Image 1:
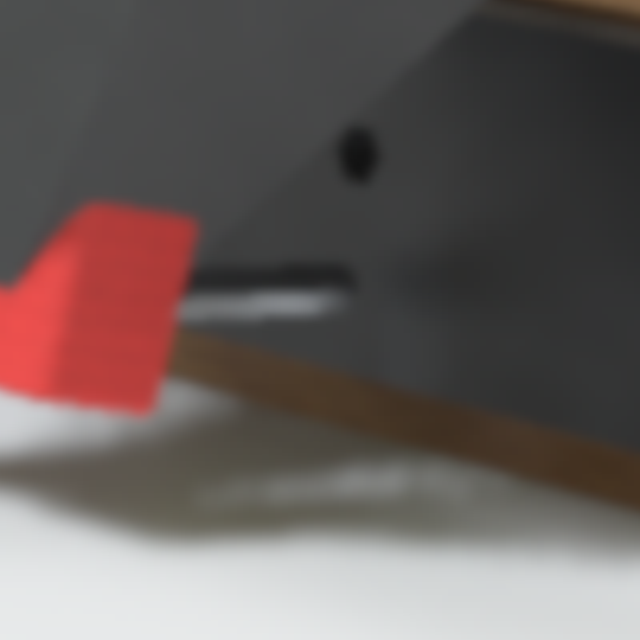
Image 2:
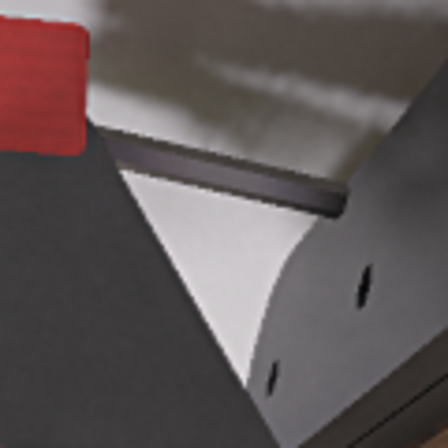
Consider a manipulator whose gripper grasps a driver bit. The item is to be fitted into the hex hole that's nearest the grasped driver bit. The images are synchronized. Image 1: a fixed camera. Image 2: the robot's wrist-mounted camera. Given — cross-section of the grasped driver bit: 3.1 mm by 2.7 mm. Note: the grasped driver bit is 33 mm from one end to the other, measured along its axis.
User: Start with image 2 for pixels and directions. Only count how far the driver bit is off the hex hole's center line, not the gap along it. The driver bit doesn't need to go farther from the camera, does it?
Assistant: No, it doesn't.
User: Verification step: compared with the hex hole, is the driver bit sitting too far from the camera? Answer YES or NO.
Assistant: YES
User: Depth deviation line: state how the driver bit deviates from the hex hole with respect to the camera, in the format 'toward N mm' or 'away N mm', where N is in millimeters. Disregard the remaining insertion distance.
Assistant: away 5 mm
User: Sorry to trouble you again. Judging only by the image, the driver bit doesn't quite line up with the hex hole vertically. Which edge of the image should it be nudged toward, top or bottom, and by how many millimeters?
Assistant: Bottom, 6 mm
